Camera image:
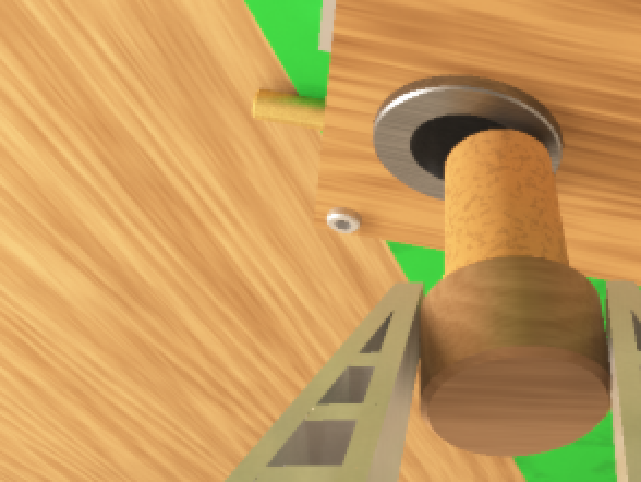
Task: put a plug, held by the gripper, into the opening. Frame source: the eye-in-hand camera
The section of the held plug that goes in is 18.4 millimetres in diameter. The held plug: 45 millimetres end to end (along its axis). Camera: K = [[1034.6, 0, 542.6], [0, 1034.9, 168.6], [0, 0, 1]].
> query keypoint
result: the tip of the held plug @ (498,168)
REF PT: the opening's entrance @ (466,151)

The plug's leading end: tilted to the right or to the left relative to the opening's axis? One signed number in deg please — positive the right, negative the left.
-7.9
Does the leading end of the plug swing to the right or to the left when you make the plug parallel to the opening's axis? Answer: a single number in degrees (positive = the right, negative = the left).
7.9
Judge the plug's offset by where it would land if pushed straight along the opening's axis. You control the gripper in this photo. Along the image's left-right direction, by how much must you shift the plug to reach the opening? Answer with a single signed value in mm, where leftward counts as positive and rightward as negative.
+5.4 mm
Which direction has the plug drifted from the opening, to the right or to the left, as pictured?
It has drifted to the right.
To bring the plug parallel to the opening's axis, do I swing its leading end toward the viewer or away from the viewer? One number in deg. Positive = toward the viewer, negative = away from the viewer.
9.0
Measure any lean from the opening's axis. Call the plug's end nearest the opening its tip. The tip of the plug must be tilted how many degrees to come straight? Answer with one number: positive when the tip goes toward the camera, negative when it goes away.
+9.0°
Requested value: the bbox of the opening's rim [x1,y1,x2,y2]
[409, 114, 524, 185]
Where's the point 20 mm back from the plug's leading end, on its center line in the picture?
(506,263)
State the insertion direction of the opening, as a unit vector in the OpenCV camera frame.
[0.07, -0.80, 0.60]
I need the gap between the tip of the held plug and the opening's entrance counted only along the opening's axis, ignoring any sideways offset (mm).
3.1
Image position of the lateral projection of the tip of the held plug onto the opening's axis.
(464,166)
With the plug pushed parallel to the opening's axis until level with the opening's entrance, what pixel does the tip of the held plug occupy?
(500,153)
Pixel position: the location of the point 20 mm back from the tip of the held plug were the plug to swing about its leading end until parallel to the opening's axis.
(486,274)
